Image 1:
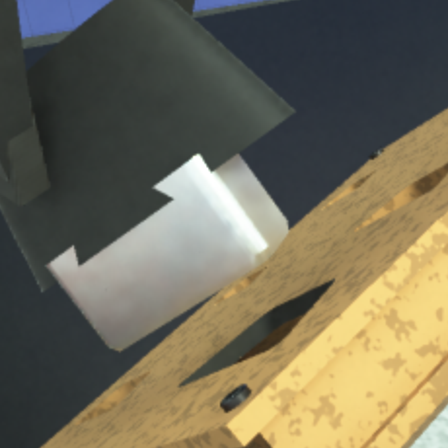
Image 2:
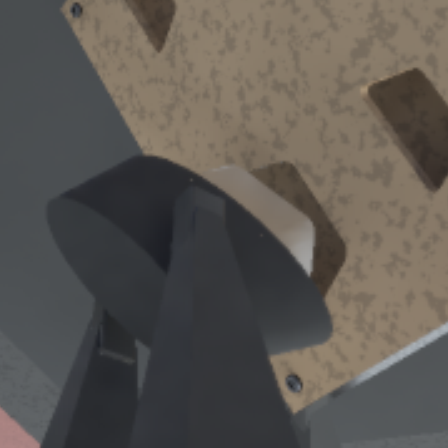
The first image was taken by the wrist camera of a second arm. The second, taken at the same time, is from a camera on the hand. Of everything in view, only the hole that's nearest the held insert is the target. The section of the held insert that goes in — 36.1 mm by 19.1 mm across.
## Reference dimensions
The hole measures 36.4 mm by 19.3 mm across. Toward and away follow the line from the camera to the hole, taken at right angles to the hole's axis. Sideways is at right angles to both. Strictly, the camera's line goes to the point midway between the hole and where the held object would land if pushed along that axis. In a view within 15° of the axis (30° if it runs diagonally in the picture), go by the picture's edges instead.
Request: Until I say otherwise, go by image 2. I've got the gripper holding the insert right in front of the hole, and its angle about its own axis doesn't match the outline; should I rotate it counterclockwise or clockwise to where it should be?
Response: Rotate it 22° clockwise.
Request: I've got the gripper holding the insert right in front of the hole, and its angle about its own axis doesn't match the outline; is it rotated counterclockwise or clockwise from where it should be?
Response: It's rotated 22° counterclockwise from where it should be.
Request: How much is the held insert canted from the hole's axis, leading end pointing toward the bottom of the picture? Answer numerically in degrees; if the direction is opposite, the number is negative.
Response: -1
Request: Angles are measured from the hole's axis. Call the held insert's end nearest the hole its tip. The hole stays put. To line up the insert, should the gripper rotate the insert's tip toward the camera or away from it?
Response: Rotate the tip 2° toward the camera.
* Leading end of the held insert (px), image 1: [215, 284]
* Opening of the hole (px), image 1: [262, 331]
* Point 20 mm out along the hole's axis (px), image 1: [178, 228]
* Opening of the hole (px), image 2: [291, 226]
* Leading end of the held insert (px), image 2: [259, 226]
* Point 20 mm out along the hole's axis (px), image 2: [234, 247]
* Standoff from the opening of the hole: 9.9 mm
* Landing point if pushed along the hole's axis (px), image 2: [286, 217]
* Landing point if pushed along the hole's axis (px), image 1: [255, 333]
